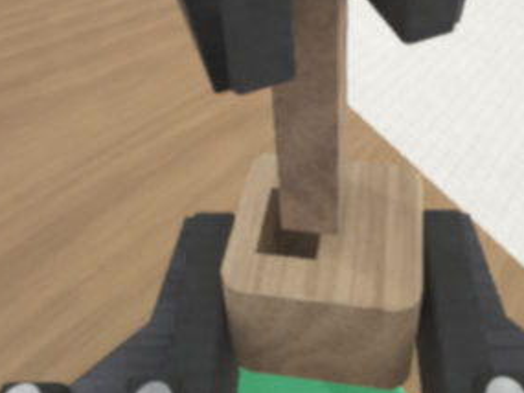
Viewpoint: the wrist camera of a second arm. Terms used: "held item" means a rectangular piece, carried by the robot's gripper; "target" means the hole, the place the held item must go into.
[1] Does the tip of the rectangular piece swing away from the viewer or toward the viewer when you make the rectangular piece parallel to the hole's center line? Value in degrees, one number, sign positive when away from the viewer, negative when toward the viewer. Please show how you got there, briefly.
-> If it were straight, the rectangular piece would be seen about 39° from end-on
It's seen about 37° from end-on
Its rear end leans 39 - 37 = 2° toward the viewer, so its tip points away from the viewer
So: -2
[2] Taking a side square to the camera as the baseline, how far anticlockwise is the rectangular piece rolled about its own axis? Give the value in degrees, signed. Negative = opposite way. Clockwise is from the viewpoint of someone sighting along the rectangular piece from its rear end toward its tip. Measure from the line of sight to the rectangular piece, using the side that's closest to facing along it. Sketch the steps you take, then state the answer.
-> Across its tip, its midline runs from (289, 199) to (342, 204)
Square to the camera, that would run from (288, 202) to (342, 200)
So it's rolled about 10° clockwise
So: -10
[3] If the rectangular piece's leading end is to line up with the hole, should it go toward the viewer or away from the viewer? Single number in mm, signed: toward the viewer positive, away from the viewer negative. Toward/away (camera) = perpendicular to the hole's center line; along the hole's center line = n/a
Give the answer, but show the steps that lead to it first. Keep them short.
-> Tip at (315, 201), hole at (292, 221)
Gap along the axis ≈ 0.3 mm
Pushed straight in, it lands at (315, 203)
Its miss has a component of 17.5 px away from the viewer
Scale that way ≈ 6.06 px/mm
Offset = 17.5 / 6.06 = 2.9 mm
So: 2.9
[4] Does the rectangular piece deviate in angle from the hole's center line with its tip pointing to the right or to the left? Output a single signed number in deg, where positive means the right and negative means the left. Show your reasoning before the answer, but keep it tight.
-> Tip at (315, 201)
30 mm back along its center line: (310, 35)
If it were straight, that would be at (314, 30)
The difference has a component of 3.8 px to the left
At about 8.66 px/mm, that's 3.8 / 8.66 = 0.4 mm
Its rear end leans asin(0.4 / 30) = 1° that way, so its tip points to the right
So: 1
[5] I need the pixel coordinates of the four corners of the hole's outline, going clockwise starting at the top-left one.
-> (271, 187), (327, 193), (316, 260), (254, 253)
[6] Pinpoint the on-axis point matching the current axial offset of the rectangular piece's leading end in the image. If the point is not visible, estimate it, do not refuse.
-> (292, 220)
